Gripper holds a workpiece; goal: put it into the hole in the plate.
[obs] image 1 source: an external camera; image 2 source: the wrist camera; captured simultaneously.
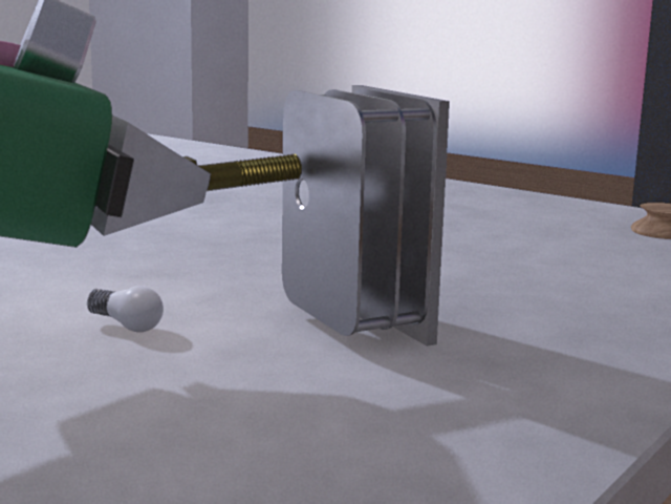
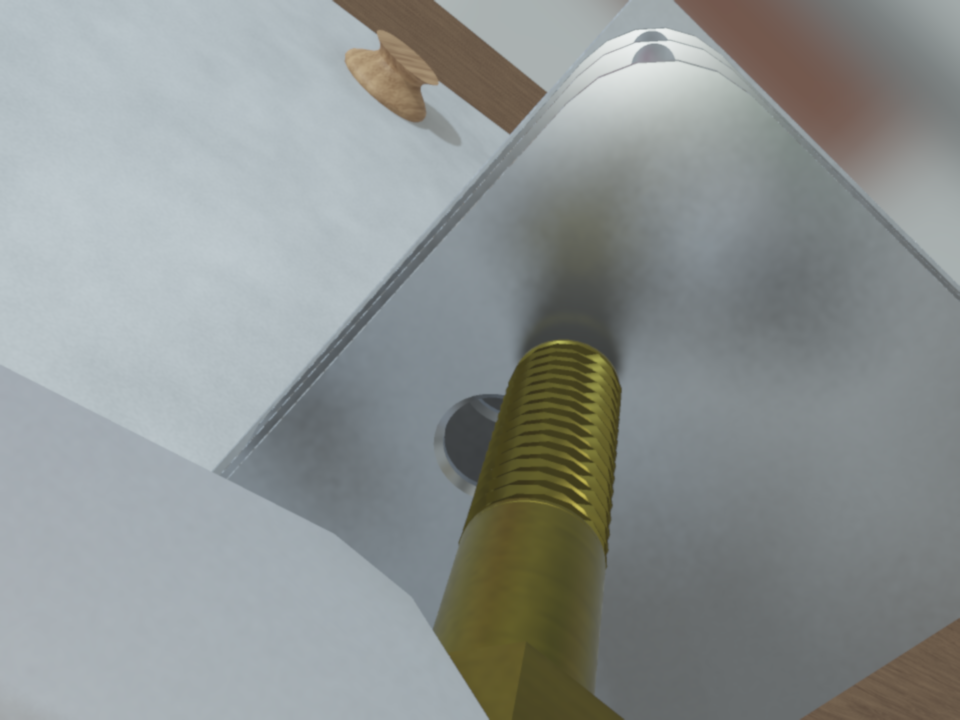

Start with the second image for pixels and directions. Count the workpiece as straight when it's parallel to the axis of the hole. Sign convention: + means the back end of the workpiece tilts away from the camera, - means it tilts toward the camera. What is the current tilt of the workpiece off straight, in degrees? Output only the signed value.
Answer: +3
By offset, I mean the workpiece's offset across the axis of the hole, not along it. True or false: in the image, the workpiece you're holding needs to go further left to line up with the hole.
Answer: True
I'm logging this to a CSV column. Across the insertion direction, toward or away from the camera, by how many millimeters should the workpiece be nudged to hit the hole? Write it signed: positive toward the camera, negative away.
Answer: -10.8
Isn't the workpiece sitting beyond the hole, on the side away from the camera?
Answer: No
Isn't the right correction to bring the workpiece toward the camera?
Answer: No
